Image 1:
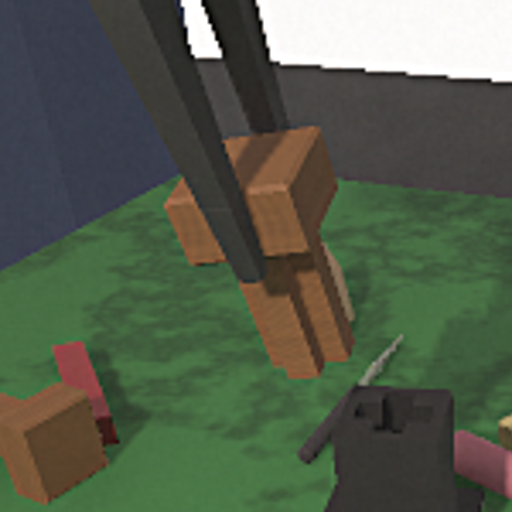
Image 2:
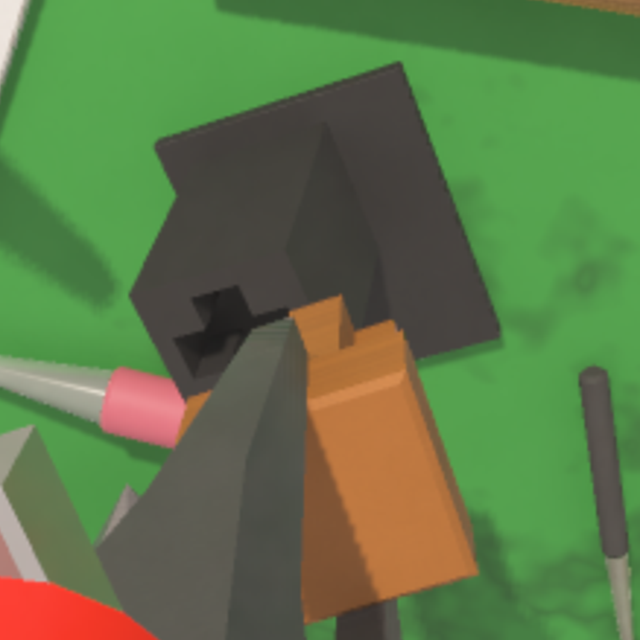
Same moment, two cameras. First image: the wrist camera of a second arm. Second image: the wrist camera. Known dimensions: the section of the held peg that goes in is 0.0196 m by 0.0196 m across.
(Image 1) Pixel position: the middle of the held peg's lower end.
(314, 354)
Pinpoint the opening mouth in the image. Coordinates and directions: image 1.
(394, 412)
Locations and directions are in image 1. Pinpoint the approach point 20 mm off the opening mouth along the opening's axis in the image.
(389, 338)
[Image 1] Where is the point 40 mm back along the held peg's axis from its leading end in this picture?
(256, 197)
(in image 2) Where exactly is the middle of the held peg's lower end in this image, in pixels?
(338, 363)
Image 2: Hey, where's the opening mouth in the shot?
(239, 343)
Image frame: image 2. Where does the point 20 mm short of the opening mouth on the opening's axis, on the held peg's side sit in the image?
(215, 415)
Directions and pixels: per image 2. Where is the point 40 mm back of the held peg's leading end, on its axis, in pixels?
(331, 484)
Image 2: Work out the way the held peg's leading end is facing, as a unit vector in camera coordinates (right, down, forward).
[0.00, -0.39, 0.92]
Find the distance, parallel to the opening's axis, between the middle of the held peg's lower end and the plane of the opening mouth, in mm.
15 mm
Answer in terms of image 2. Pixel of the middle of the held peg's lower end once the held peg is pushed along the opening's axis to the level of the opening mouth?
(350, 310)
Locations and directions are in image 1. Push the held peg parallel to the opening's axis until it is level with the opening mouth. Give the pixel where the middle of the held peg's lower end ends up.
(321, 408)
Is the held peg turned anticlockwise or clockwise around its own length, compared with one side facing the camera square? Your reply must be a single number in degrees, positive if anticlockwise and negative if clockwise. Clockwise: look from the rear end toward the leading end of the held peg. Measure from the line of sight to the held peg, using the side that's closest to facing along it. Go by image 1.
-25
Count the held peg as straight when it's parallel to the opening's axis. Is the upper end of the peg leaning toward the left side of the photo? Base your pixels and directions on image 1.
Yes
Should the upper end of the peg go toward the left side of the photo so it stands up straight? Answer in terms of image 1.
No
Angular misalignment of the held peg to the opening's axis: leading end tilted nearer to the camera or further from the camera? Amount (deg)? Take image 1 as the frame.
further, 6°
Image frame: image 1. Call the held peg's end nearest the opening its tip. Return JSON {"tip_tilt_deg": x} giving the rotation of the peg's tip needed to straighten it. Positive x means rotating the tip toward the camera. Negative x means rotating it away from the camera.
{"tip_tilt_deg": 6}
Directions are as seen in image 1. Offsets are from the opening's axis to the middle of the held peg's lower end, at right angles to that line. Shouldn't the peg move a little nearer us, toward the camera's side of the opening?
Yes
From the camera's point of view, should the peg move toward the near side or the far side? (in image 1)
Toward the near side.
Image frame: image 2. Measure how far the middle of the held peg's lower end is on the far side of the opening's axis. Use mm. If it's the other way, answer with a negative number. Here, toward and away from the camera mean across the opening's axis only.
-12
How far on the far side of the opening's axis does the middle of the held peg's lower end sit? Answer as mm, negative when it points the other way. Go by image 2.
-12
